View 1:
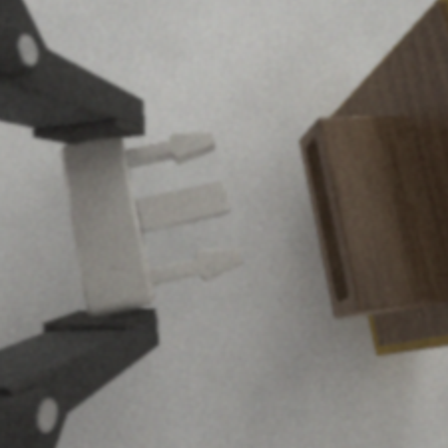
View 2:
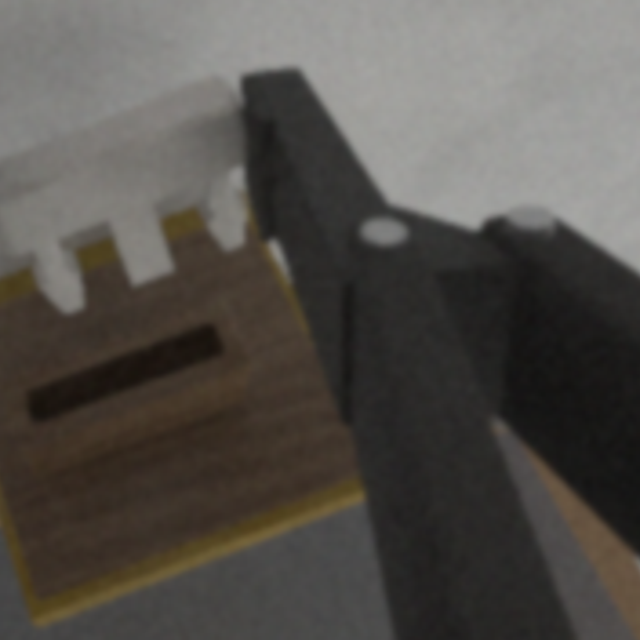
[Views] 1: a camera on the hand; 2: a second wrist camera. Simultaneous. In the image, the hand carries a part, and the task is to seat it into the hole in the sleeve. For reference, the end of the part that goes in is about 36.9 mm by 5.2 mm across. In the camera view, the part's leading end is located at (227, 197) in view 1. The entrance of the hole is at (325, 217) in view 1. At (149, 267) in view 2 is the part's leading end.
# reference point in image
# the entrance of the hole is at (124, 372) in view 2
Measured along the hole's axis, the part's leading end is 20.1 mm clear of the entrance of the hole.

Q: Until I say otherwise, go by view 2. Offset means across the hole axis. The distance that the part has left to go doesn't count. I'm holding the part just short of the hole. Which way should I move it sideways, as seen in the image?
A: Left.
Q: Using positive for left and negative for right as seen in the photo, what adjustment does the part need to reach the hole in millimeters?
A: +6.3 mm
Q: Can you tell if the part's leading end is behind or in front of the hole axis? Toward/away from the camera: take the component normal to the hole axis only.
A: behind
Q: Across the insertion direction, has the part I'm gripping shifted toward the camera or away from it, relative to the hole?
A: It has shifted away from the camera.
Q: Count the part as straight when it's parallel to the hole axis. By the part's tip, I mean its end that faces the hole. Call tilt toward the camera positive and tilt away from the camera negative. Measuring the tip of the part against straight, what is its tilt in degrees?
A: +11°
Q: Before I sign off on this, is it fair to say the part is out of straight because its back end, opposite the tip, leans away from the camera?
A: Yes
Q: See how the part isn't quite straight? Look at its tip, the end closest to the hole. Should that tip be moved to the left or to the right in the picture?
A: Left
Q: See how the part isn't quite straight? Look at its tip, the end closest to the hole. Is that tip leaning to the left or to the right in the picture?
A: Right
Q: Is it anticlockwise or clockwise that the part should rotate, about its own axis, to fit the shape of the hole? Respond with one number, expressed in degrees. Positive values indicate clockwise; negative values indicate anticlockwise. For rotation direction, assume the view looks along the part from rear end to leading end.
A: -2
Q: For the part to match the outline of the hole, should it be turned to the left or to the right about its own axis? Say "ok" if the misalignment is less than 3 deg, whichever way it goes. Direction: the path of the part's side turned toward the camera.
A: ok
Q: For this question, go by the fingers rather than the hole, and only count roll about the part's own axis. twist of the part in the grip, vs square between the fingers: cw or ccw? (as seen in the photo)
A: ccw
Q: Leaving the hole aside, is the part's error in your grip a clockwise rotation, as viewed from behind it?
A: No
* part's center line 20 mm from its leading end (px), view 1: (145, 215)
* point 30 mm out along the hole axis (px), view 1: (200, 227)
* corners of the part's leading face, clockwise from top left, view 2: (56, 291), (232, 221), (244, 243), (64, 314)
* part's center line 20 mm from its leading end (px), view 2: (125, 200)
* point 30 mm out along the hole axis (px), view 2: (115, 315)
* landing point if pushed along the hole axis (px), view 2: (151, 309)
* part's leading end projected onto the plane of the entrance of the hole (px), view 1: (303, 192)
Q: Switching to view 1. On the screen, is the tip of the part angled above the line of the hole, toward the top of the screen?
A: Yes
